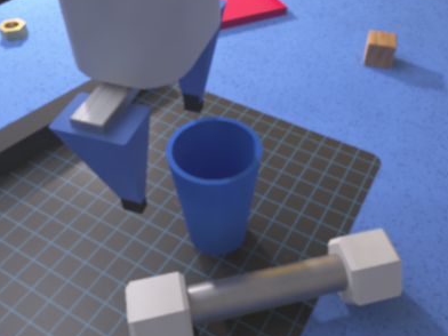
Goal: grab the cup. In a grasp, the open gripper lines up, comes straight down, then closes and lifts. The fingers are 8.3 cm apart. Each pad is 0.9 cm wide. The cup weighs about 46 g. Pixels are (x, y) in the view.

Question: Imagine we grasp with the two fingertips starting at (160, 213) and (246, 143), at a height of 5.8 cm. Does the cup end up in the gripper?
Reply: Yes.
